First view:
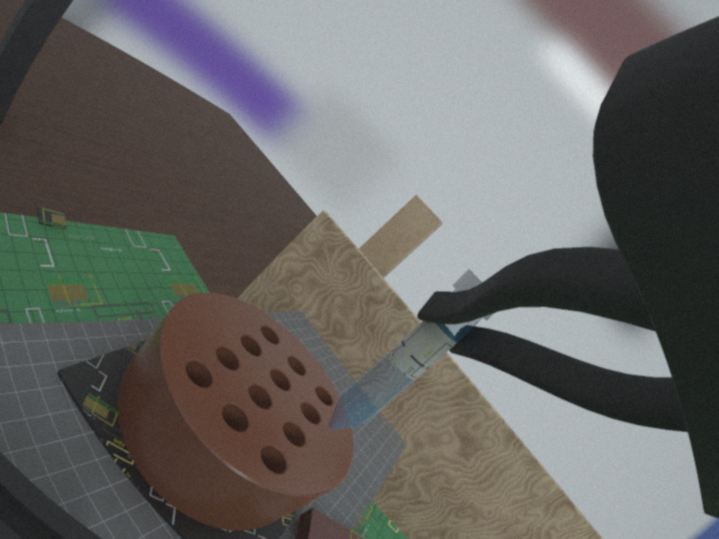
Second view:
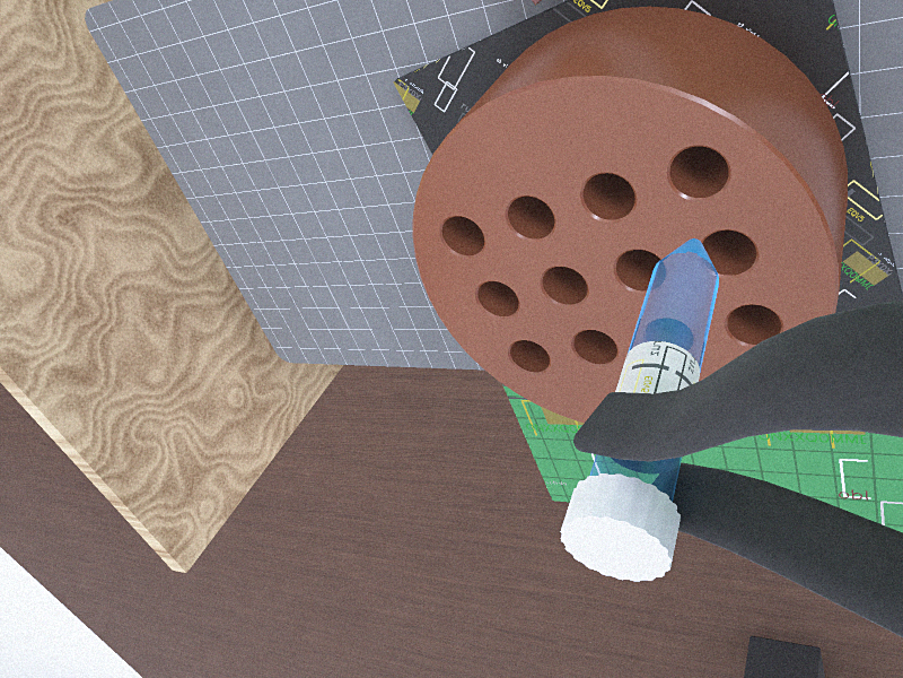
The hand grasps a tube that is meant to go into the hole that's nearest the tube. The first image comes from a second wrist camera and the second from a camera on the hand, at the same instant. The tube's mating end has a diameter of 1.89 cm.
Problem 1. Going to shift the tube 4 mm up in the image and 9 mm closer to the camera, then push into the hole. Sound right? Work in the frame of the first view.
No. That move goes the wrong way. Swing the tube's rear end 3° down in the image, pivoting on its leading end. Move the tube 4 mm up in the image and 9 mm farther from the camera. Then guide it straight in.
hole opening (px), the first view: x=274, y=459
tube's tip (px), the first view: x=331, y=426
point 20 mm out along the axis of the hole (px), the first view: x=295, y=444
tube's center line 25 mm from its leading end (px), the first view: x=363, y=400
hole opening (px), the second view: x=698, y=173
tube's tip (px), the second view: x=694, y=244
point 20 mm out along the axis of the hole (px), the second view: x=687, y=202
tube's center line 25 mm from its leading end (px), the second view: x=680, y=296
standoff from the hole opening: 54 mm
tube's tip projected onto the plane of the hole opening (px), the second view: x=721, y=161
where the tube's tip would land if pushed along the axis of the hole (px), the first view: x=271, y=468
